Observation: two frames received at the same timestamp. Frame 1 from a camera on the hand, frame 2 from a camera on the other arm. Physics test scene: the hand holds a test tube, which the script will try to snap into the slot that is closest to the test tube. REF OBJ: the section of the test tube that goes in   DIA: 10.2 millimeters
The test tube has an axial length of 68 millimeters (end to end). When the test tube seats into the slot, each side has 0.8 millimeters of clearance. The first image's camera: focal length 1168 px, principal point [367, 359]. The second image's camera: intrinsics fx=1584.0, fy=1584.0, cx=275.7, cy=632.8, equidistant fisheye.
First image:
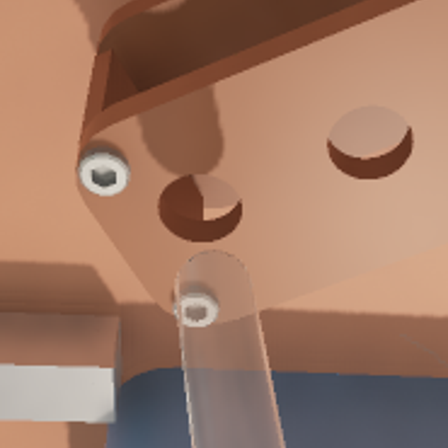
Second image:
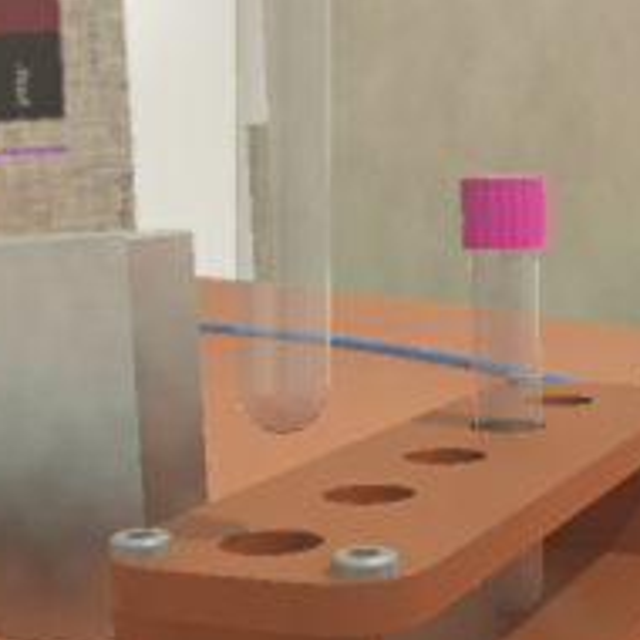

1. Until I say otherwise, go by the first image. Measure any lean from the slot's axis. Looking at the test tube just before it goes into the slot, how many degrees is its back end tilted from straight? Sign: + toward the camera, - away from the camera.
+4.0°
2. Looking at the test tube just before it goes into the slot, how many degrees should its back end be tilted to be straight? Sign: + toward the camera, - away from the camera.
-4.0°
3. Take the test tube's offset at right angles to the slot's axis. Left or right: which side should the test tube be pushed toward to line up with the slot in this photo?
left
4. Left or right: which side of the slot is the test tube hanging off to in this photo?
right
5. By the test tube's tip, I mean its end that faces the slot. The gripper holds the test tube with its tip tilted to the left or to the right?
The tip is tilted to the left.
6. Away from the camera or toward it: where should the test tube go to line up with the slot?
Toward it
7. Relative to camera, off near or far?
Far
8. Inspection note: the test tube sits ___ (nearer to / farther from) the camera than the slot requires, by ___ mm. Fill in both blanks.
Farther from, 0.7 mm
